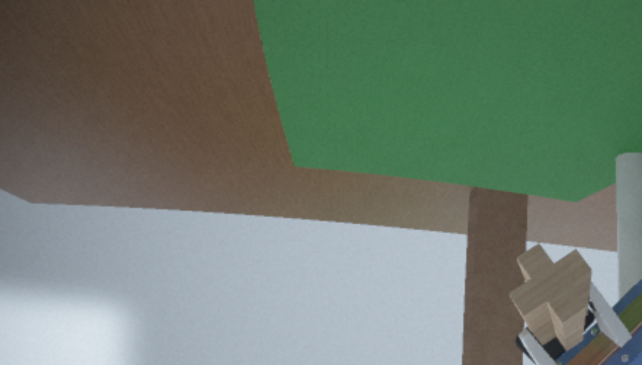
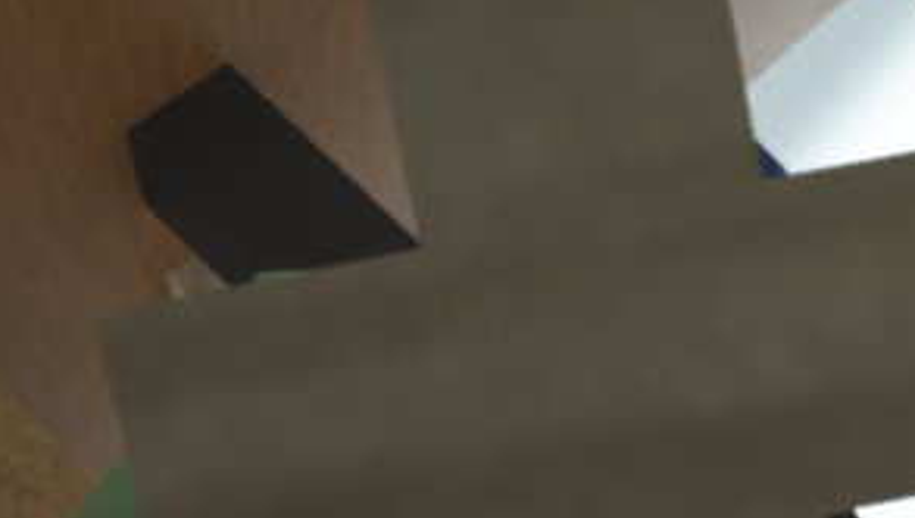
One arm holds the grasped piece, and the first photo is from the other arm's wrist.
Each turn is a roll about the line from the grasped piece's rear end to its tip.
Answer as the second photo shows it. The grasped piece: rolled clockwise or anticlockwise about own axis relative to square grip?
Anticlockwise
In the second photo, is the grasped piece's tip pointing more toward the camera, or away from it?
Away
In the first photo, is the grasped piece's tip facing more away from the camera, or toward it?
Toward
